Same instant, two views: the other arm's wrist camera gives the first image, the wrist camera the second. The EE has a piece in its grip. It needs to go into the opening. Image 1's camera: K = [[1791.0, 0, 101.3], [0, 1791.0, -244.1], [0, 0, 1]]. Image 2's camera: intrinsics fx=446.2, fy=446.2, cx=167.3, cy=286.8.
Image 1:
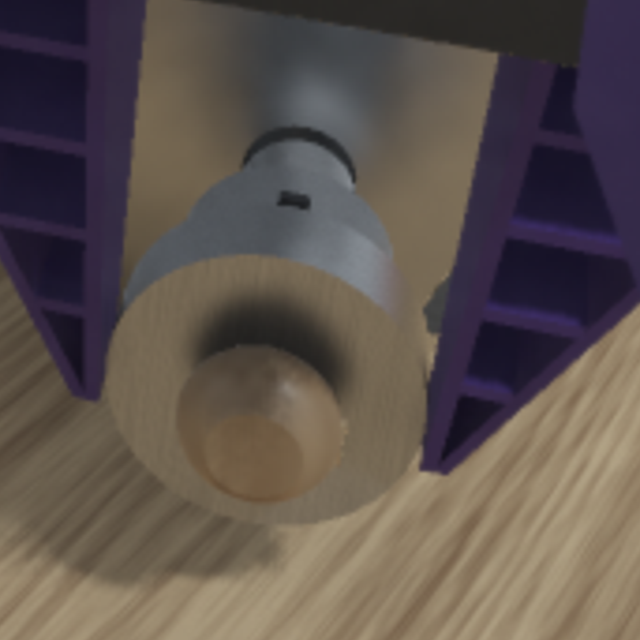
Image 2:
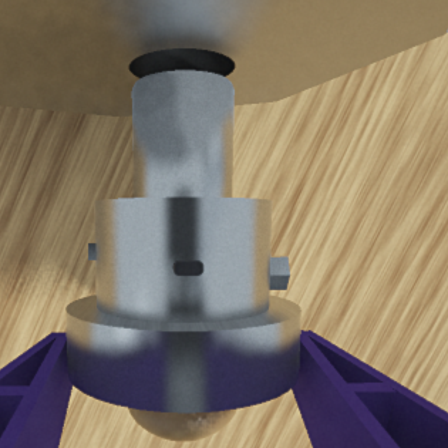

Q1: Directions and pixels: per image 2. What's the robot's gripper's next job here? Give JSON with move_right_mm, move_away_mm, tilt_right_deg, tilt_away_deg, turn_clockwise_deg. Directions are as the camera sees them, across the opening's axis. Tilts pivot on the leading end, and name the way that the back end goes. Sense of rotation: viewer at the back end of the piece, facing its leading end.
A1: {"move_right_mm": -0.2, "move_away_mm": 0.0, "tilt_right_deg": 0, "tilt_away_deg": 0, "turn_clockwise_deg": 0}
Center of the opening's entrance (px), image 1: (298, 177)
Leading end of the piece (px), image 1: (297, 187)
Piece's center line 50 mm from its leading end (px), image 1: (263, 396)
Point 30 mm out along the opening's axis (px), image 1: (279, 291)
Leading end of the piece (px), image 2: (182, 86)
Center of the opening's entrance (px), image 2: (181, 68)
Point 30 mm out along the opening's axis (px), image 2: (181, 245)
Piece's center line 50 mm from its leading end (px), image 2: (182, 368)
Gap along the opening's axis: 3 mm
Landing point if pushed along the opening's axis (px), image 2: (182, 68)
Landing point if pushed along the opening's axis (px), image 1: (299, 177)
